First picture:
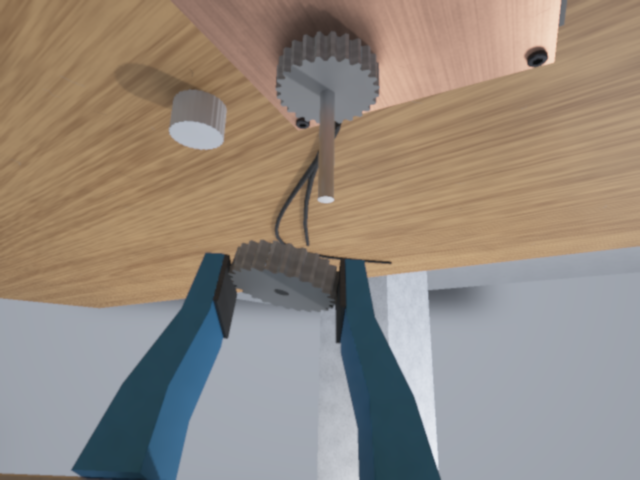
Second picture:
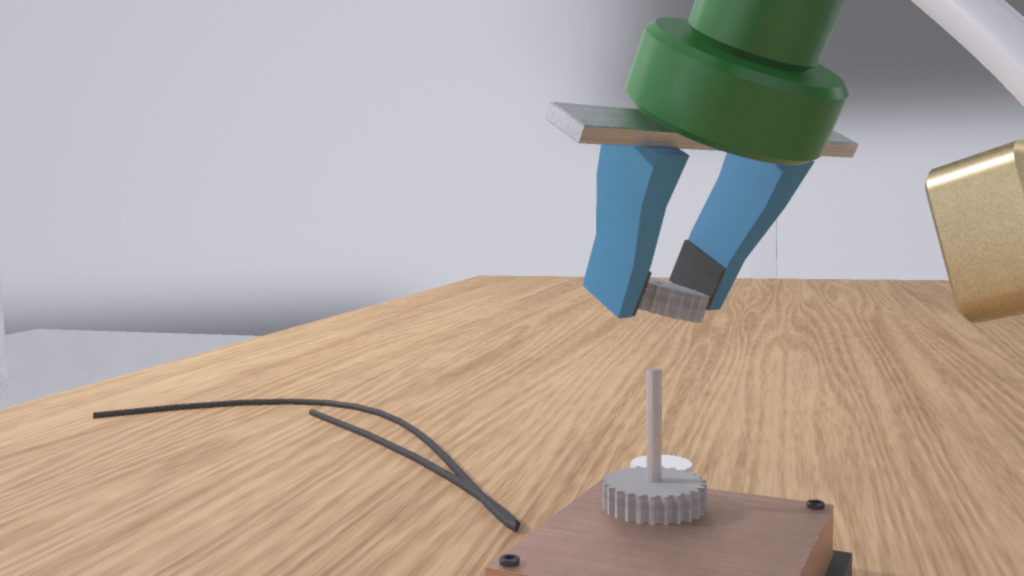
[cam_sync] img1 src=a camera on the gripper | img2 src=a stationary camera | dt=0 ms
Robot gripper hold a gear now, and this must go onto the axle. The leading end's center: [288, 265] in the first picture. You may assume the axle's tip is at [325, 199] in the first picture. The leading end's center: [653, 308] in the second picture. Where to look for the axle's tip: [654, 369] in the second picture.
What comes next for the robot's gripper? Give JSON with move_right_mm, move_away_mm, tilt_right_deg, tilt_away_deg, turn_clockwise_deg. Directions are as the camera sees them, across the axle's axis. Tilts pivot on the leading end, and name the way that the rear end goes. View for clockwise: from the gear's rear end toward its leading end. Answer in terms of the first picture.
{"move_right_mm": 11.8, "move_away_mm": -13.1, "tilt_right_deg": 12, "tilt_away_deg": 10, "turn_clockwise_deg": 0}
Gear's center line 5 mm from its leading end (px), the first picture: [285, 279]
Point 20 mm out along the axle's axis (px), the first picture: [324, 258]
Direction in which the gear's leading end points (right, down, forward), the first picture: [0.23, -0.87, 0.44]
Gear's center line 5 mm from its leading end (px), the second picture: [657, 295]
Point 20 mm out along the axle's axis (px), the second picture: [654, 313]
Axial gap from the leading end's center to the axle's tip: 20 mm
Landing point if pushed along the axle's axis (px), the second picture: [653, 360]
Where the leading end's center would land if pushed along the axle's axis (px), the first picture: [291, 212]

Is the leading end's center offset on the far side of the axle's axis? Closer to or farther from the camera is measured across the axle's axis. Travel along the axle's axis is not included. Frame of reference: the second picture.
Yes

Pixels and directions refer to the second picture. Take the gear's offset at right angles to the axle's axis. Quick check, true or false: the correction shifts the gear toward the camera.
True
